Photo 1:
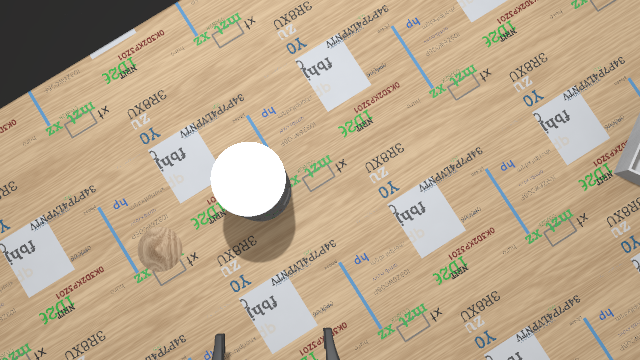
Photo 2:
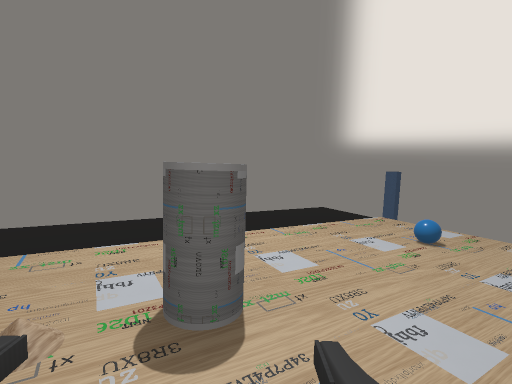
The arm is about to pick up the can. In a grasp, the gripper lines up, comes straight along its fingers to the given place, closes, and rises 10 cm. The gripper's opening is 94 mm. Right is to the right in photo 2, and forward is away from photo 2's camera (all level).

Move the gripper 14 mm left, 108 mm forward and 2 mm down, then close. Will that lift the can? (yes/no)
no

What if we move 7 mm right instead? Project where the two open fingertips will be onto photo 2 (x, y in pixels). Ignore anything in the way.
(49, 346) and (334, 351)

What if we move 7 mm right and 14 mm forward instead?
(75, 323) and (324, 327)

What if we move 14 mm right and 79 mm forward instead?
(156, 262) and (310, 266)
